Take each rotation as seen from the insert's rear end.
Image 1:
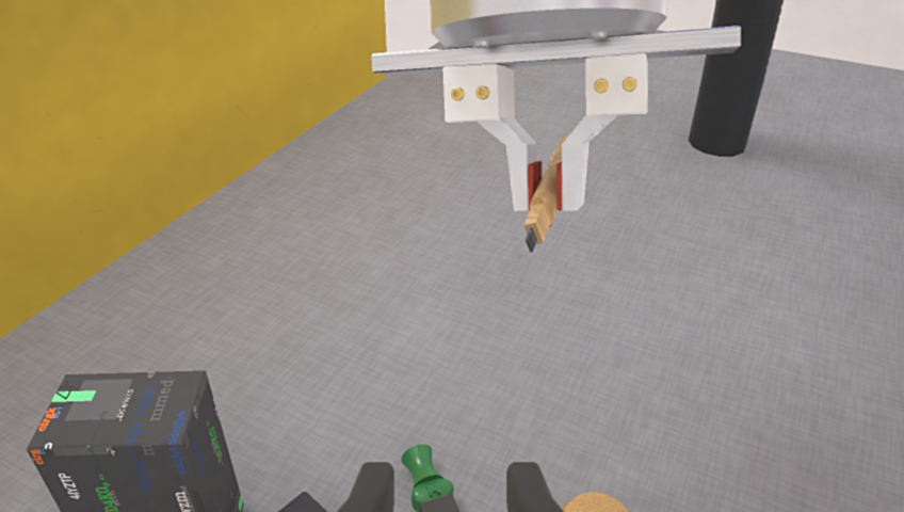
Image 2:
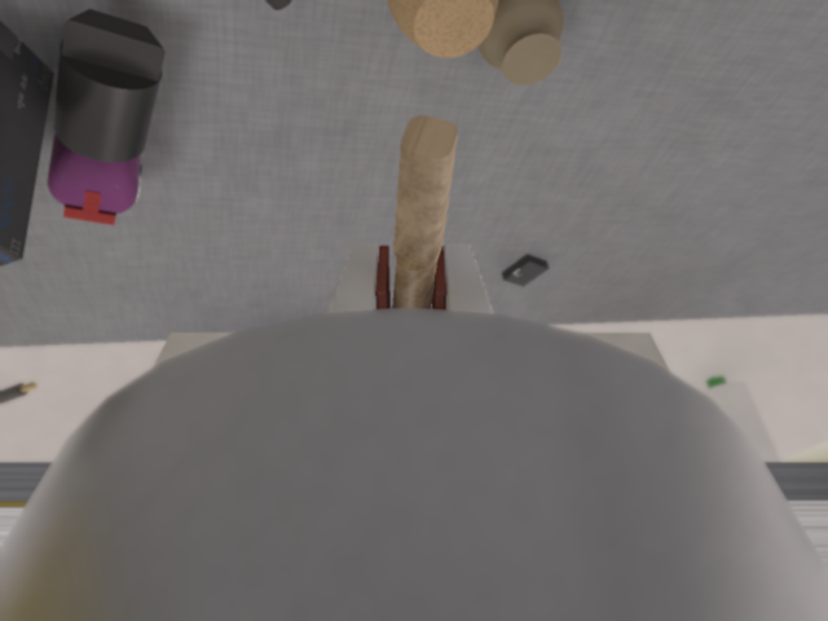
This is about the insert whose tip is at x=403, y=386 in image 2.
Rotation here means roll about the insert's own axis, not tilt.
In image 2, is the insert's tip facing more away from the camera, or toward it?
Away
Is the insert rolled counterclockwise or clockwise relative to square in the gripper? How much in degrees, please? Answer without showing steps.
Clockwise, 15°
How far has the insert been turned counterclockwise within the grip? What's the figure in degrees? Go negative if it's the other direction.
-15
